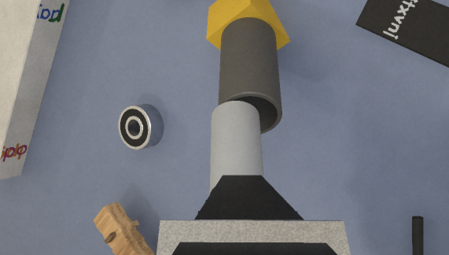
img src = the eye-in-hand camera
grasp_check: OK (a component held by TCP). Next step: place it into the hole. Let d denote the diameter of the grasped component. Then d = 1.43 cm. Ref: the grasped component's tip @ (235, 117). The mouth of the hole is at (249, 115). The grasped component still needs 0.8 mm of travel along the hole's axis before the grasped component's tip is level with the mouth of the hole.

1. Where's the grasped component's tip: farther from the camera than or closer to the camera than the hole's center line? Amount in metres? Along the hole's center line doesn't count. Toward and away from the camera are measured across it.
0.0003 m closer
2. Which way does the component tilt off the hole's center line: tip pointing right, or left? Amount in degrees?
2 deg left
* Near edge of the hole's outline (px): (250, 96)
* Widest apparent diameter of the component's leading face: 48 px
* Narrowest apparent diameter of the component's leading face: 33 px
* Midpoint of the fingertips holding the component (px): (240, 205)
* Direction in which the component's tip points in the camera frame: [0.00, -0.72, 0.70]
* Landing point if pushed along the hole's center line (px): (235, 115)
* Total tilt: 2 deg
